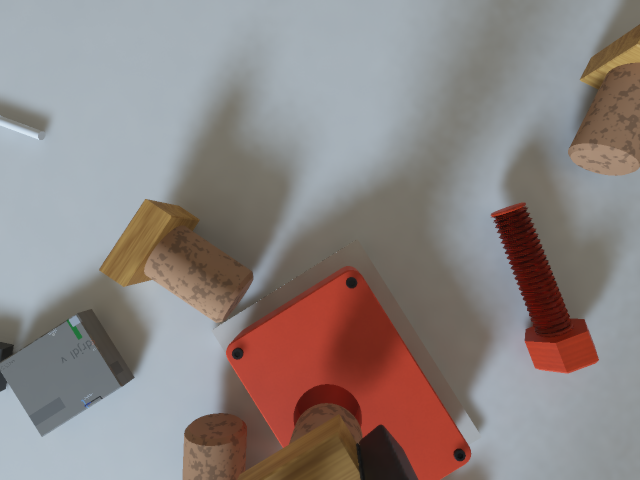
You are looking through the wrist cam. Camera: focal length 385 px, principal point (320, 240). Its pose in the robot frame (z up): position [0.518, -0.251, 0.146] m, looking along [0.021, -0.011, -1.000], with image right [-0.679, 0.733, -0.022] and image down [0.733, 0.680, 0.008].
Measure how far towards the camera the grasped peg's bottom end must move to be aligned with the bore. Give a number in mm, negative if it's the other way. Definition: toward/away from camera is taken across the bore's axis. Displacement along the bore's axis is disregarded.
+1.5
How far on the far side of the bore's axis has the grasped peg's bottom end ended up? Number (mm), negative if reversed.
+1.5
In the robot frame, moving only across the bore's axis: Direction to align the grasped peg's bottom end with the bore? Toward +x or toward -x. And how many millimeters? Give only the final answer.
-x, 1.0 mm
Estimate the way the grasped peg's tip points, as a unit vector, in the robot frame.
[0.01, 0.09, -1.00]
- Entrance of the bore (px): (327, 418)
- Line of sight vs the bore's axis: 25°
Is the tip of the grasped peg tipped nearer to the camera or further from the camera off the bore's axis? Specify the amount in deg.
Further, 4°
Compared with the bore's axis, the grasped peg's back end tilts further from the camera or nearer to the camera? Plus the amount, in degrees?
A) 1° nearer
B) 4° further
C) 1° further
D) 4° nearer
D
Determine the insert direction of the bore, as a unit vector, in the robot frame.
[0.00, 0.00, -1.00]
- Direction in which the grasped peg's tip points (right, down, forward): [0.08, 0.06, 1.00]
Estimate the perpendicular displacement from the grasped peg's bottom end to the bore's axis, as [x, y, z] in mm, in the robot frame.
[-1.0, -1.1, 0.0]
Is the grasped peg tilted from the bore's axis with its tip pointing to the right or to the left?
Right
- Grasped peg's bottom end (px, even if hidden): (328, 436)
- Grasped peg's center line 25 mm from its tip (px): (323, 470)
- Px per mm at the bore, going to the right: 2.3
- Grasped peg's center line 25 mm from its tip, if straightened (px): (327, 475)
